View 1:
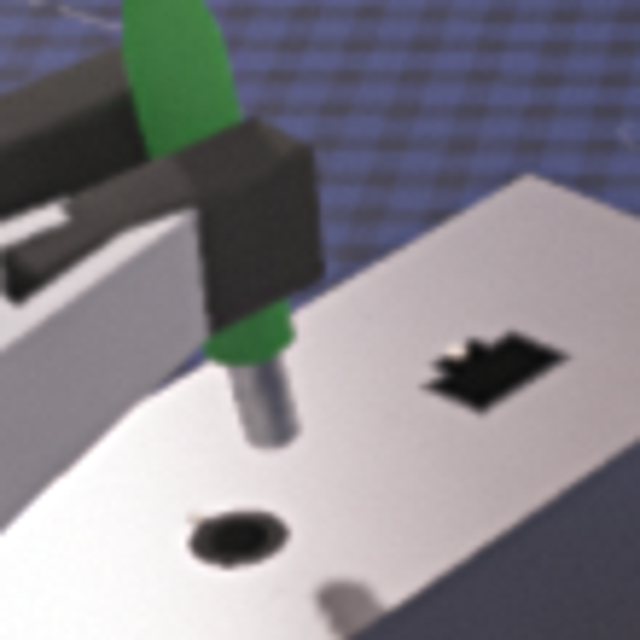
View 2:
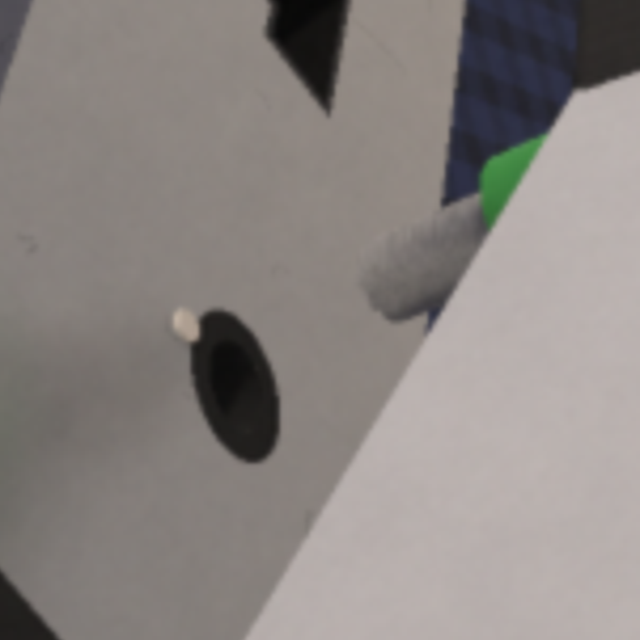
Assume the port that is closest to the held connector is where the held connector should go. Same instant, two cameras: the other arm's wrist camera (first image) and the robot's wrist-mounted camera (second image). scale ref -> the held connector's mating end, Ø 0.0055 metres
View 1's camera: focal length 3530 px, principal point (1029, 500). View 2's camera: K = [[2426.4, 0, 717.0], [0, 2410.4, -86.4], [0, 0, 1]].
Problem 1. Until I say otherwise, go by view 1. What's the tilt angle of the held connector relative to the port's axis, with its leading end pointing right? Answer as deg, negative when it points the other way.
5.2

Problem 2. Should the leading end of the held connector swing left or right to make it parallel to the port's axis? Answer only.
Left

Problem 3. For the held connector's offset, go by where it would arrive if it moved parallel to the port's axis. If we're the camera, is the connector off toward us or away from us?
away from us

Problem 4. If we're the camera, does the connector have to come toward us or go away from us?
toward us

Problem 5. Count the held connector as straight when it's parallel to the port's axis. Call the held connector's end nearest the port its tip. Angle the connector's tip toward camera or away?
away

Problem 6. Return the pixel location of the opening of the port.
(238, 538)

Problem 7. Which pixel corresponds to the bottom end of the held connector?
(275, 440)

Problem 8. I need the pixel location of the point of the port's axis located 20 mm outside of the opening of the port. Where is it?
(210, 363)

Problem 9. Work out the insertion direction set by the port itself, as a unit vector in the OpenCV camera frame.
[0.00, 0.81, 0.58]

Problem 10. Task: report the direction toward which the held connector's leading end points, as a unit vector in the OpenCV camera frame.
[0.10, 0.82, 0.56]

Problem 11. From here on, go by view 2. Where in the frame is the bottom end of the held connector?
(375, 285)

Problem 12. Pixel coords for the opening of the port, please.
(236, 385)

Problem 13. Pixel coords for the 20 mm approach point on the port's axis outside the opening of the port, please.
(524, 283)

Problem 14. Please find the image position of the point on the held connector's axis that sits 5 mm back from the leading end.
(441, 257)

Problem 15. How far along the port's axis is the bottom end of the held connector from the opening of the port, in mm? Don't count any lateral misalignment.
8.7 mm

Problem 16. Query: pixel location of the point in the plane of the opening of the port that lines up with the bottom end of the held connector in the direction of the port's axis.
(256, 328)

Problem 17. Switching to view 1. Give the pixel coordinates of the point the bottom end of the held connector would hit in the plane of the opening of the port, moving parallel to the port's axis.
(286, 514)
